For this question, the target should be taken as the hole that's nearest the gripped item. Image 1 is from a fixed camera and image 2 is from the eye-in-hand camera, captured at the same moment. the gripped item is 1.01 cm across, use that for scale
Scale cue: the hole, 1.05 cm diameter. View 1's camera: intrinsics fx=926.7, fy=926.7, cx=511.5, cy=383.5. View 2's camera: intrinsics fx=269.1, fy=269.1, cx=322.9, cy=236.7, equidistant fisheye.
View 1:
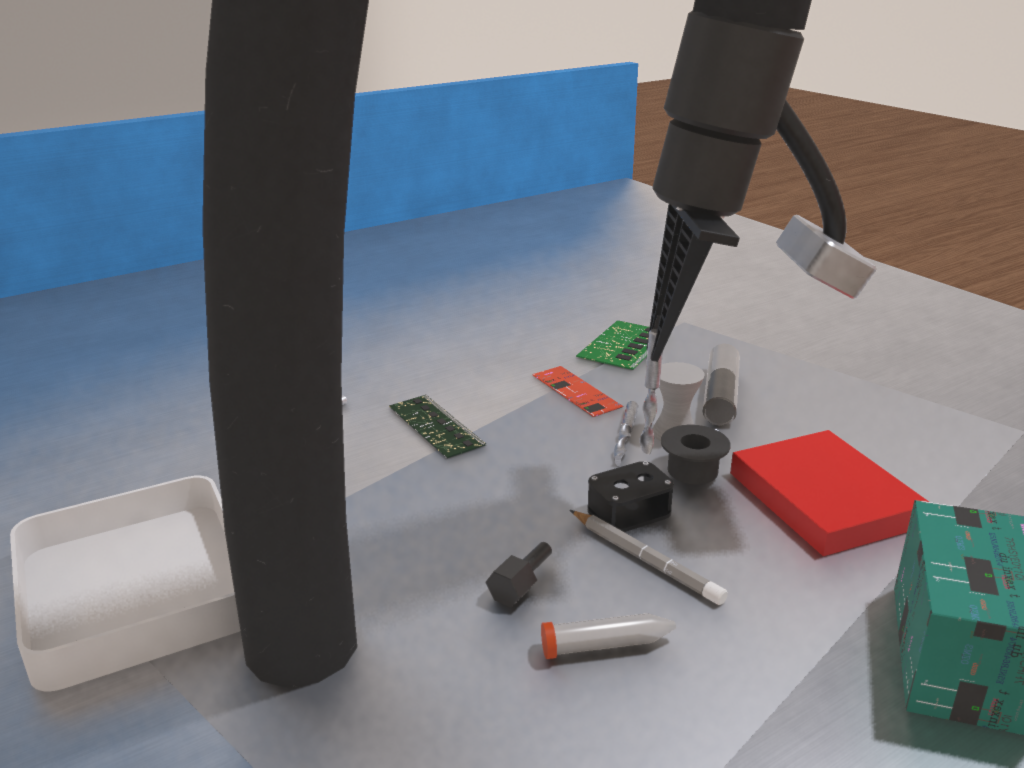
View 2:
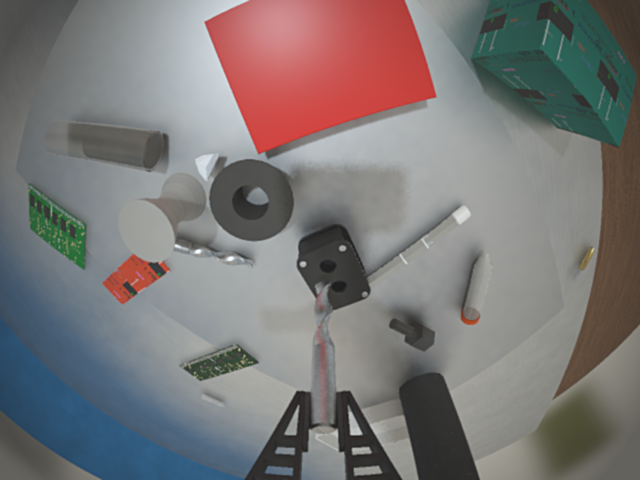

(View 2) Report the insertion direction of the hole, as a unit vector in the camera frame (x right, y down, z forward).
[-0.04, -0.47, 0.88]
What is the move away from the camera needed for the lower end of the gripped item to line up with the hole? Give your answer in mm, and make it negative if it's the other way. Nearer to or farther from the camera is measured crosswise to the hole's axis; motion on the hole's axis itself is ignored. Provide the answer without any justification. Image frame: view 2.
0.5
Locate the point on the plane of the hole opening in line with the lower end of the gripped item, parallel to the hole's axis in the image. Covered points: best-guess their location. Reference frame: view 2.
(322, 266)
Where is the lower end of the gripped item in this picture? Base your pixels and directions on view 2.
(323, 284)
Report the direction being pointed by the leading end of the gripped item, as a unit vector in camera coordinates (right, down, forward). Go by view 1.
[-0.02, 0.91, 0.42]
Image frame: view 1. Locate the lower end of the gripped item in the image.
(645, 451)
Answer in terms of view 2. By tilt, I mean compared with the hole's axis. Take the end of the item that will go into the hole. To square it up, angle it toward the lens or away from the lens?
Toward the lens
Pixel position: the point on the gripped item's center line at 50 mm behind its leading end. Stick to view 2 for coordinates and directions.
(323, 350)
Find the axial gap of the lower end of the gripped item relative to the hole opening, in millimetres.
18.5 mm
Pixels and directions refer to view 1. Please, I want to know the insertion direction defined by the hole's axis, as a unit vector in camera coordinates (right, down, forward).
[0.01, 0.89, 0.46]
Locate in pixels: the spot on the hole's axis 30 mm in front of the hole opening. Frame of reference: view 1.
(647, 439)
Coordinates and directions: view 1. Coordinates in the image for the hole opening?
(644, 476)
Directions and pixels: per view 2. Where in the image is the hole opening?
(328, 266)
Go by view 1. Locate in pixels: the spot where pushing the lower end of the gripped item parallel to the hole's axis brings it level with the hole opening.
(644, 473)
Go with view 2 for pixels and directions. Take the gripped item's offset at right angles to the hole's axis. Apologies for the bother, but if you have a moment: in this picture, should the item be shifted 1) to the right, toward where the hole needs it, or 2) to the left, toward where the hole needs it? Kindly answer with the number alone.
1
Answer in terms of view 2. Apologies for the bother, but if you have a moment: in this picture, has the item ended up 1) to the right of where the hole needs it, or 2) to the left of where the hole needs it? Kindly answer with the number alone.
2
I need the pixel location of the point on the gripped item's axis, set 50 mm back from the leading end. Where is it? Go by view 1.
(652, 385)
